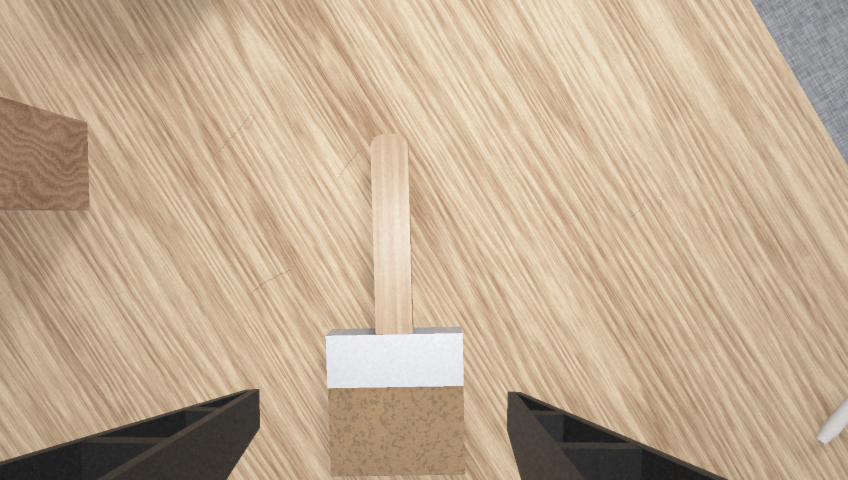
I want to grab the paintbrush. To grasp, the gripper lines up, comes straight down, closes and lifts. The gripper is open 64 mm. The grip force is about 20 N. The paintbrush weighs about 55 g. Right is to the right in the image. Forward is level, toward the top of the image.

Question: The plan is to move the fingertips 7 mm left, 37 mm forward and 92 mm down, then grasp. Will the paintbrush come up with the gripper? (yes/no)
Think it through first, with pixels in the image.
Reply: Open fingertips: (323, 246) and (458, 247)
Their height above the table: 16 mm
Way in: clear.
Between the pads: nothing. They close 4 mm short of it.
Answer: no

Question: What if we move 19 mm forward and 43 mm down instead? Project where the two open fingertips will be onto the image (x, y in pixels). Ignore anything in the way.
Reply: (307, 303) and (485, 304)

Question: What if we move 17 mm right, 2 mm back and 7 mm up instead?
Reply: (317, 428) and (582, 431)

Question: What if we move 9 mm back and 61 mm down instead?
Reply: (321, 363) and (479, 365)

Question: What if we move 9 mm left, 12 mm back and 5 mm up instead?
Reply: (216, 464) and (473, 468)

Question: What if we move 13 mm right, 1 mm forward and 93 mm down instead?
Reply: (366, 322) and (499, 323)

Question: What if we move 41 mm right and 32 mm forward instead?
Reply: (415, 286) and (669, 288)
